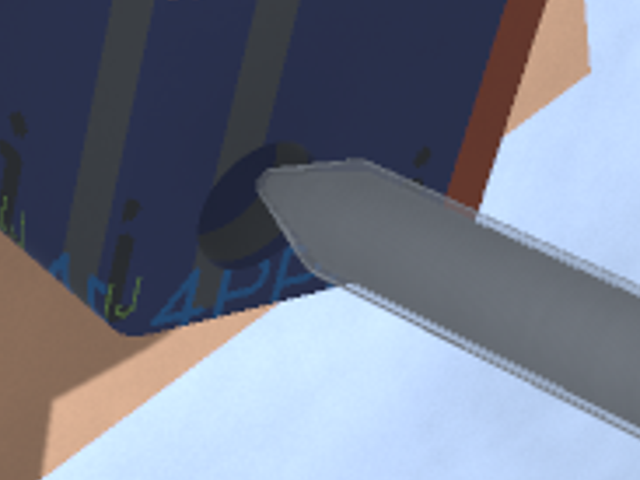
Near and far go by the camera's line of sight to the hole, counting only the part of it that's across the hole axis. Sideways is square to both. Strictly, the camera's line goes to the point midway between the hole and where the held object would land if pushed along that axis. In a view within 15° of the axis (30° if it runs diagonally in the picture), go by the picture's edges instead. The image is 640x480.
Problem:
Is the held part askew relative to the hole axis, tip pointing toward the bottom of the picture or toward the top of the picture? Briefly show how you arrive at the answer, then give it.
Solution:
Tip at (269, 182)
30 mm back along its center line: (507, 297)
If it were straight, that would be at (496, 360)
The difference has a component of 55.5 px toward the top of the picture
At about 11.81 px/mm, that's 55.5 / 11.81 = 4.7 mm
Its rear end leans asin(4.7 / 30) = 9° that way, so its tip points toward the bottom of the picture
Answer: down
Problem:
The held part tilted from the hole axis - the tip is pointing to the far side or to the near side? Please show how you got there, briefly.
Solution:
If it were straight, the held part would be seen about 52° from end-on
It's seen about 45° from end-on
Its rear end leans 52 - 45 = 7° to the near side, so its tip points to the far side
Answer: far side
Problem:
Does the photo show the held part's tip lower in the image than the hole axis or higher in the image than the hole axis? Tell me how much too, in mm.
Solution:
2.2 mm higher
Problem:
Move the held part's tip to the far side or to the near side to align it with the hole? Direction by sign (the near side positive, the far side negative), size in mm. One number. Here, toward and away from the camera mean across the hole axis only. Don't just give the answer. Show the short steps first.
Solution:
Tip at (269, 182), hole at (260, 206)
Gap along the axis ≈ 2.4 mm
Pushed straight in, it lands at (252, 169)
Its miss has a component of 30.5 px to the near side
Scale that way ≈ 6.89 px/mm
Offset = 30.5 / 6.89 = 4.4 mm
Answer: -4.4
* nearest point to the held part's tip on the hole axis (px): (277, 220)
